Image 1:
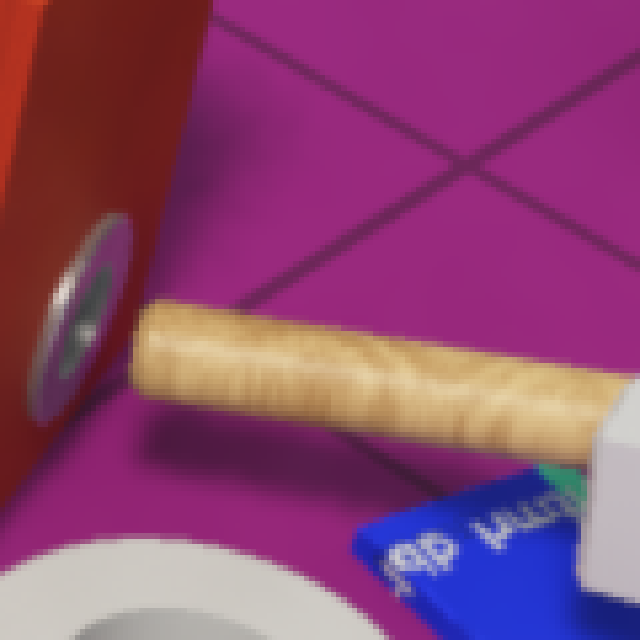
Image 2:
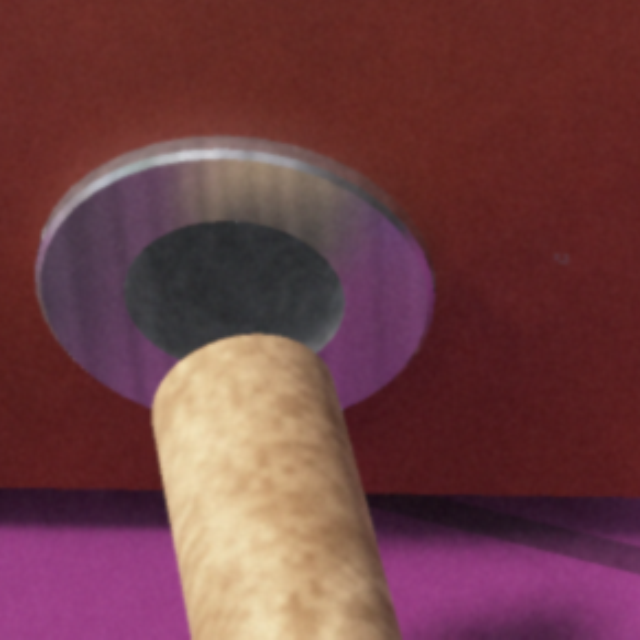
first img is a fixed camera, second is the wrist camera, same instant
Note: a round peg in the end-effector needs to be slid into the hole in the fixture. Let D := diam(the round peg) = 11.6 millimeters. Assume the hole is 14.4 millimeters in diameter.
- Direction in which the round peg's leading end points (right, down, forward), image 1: [-0.96, -0.18, 0.22]
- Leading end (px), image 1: (136, 346)

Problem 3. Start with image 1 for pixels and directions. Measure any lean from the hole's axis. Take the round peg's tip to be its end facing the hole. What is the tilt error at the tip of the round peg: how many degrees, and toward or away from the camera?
8° toward the camera

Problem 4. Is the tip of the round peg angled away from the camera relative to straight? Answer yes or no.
no
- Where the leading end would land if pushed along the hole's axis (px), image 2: (249, 314)
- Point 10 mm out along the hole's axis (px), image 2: (220, 417)
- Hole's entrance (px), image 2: (234, 299)
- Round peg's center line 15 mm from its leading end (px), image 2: (279, 563)
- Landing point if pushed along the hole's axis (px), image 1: (86, 326)
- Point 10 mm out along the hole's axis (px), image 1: (164, 352)
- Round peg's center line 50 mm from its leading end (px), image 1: (571, 418)

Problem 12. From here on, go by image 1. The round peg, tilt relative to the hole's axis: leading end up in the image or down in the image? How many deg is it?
Down, 12 degrees
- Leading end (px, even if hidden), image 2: (240, 387)
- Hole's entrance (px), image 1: (86, 321)

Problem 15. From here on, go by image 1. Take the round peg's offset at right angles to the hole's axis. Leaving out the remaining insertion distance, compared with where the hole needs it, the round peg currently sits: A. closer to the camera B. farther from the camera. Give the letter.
B

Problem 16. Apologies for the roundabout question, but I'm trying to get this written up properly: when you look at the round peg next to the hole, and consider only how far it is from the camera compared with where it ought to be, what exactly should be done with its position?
Move it closer to the camera

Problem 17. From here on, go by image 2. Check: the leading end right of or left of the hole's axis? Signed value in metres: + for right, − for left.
0.001

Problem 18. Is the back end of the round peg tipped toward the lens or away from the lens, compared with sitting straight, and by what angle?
Toward the lens, 7°

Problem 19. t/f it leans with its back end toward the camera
true
